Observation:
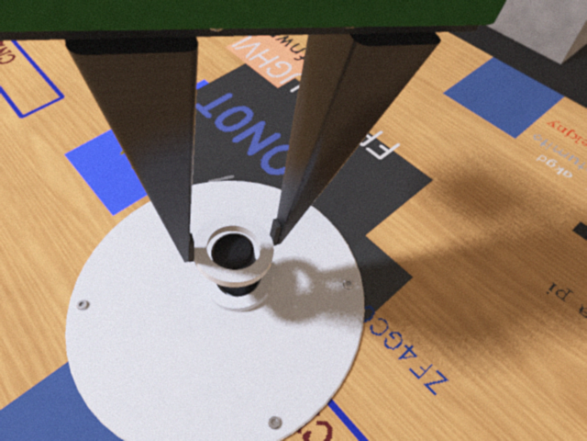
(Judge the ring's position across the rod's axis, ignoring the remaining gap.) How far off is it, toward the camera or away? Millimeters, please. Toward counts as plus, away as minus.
+5 mm
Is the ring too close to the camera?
Yes.
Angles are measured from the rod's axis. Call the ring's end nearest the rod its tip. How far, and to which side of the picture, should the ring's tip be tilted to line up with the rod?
11.8° to the right
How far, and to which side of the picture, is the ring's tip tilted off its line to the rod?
11.8° to the left
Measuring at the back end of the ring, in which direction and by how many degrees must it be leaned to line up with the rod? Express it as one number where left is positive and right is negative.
+11.8°
